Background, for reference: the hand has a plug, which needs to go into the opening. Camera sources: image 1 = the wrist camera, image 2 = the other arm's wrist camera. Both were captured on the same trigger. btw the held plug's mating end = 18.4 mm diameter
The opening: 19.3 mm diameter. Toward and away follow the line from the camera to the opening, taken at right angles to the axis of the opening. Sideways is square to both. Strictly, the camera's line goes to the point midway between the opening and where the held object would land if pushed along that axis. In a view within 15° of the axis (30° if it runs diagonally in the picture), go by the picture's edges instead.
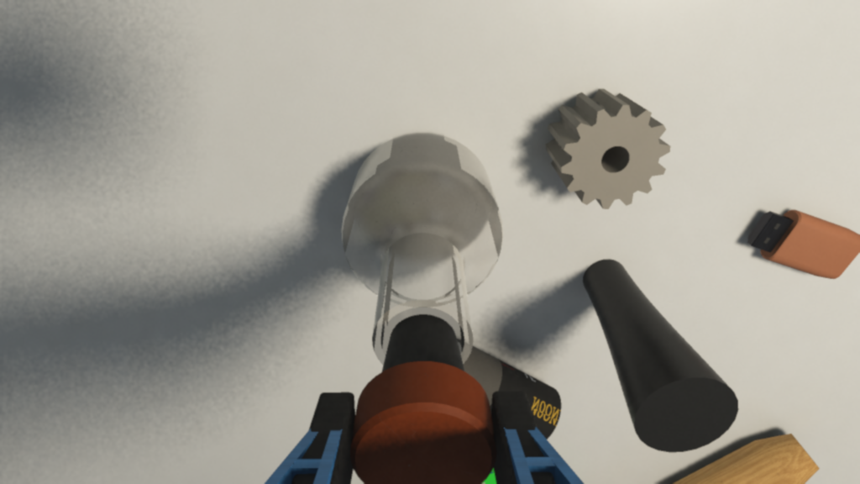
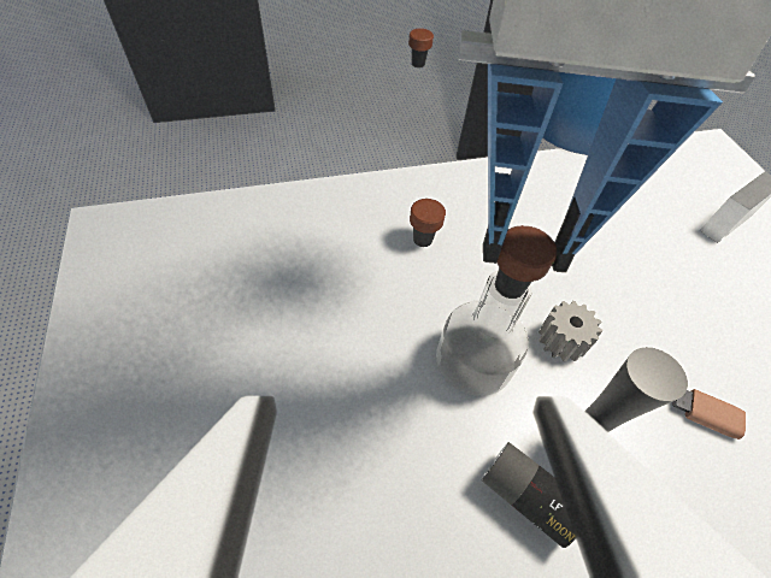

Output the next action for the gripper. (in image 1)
It's lined up and straight, so slide it straight in.
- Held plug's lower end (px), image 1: (423,341)
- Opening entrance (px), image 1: (422,341)
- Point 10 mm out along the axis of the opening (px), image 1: (422,371)
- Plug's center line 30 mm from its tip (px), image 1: (423,448)
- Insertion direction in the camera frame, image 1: [-0.01, -0.46, 0.89]
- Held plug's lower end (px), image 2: (509,286)
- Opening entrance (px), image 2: (509,286)
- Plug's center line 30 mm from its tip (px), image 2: (527,248)
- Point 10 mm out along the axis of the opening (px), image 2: (515,275)
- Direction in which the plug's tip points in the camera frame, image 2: [-0.05, 0.57, 0.82]
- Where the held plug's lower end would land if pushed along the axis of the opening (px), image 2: (509,286)
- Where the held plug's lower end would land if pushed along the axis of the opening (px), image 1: (423,341)
